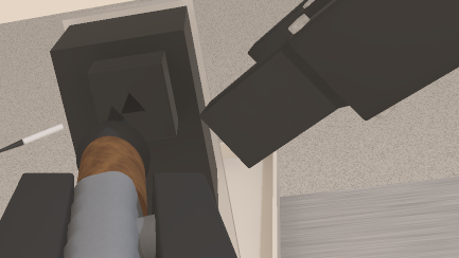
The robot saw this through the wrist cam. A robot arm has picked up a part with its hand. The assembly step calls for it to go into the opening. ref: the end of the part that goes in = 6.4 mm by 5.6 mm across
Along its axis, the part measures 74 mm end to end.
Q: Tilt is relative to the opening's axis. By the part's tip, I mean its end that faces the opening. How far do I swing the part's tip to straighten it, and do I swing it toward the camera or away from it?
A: 4.8°, toward the camera
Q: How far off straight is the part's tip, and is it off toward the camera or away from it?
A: 4.8°, away from the camera
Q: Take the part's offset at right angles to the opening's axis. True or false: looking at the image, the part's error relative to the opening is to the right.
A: False
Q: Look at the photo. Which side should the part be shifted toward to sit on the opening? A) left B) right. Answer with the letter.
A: B
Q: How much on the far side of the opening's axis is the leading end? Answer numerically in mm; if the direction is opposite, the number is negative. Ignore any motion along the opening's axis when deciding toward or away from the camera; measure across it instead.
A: -0.3
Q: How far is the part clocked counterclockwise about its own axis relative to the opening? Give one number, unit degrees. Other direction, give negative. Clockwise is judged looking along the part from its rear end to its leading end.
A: 3.2
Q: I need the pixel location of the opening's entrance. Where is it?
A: (131, 106)
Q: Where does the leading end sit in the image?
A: (115, 118)
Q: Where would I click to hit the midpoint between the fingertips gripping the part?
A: (113, 218)
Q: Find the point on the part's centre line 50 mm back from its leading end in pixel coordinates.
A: (109, 227)
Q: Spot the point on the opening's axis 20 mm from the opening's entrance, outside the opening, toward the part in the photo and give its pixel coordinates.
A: (122, 139)
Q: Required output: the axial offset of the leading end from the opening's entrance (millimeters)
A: 10.9 mm
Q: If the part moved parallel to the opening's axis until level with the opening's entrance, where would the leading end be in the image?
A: (120, 101)
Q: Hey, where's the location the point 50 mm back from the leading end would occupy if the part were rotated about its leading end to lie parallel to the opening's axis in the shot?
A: (74, 238)
